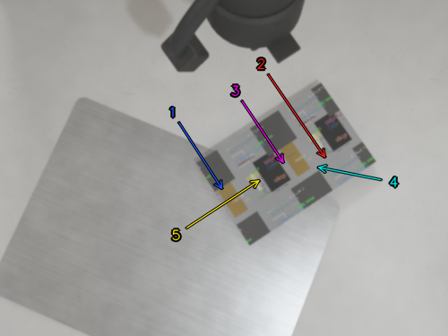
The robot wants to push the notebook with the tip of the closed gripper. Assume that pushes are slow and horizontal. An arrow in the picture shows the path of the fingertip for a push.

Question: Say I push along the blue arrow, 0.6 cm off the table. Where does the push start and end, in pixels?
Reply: From (178, 122) to (221, 188)

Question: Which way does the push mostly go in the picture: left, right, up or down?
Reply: down

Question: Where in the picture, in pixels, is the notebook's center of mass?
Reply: (285, 163)

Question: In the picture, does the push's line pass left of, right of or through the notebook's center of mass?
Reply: Left of it

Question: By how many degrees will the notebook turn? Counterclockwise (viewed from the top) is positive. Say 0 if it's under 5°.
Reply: 20
